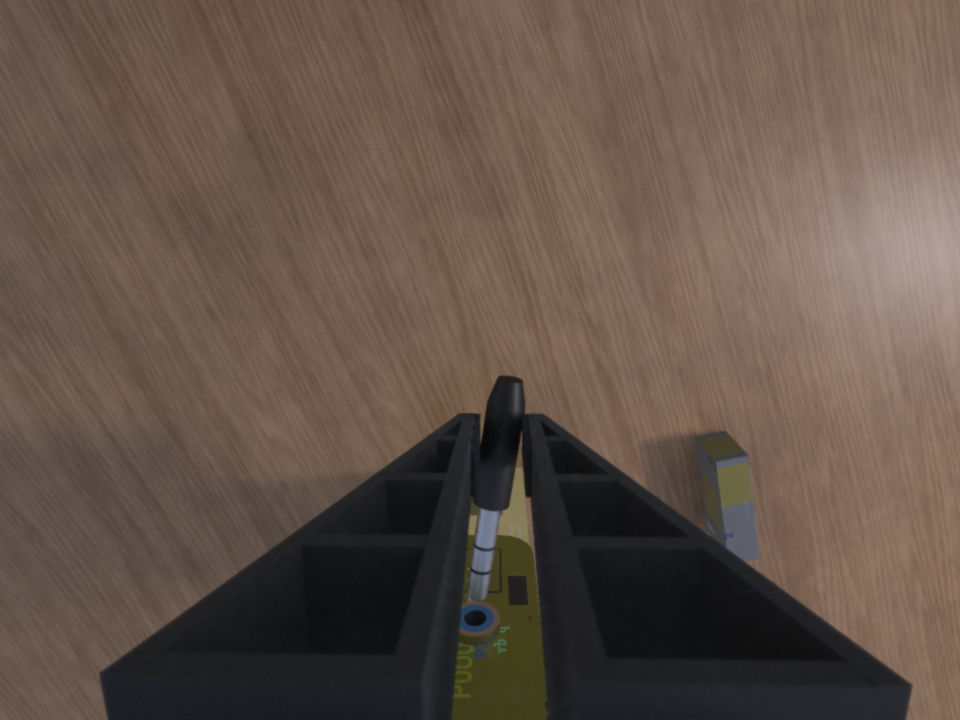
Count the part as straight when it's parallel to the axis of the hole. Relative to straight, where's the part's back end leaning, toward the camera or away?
It's leaning away from the camera.
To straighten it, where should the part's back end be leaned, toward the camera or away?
It should be leaned toward the camera.
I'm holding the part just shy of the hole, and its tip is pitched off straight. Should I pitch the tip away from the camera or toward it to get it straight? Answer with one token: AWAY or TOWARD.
AWAY
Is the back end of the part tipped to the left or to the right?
right
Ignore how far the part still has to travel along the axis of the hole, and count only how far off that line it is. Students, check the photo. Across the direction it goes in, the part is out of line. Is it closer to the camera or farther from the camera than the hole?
Closer
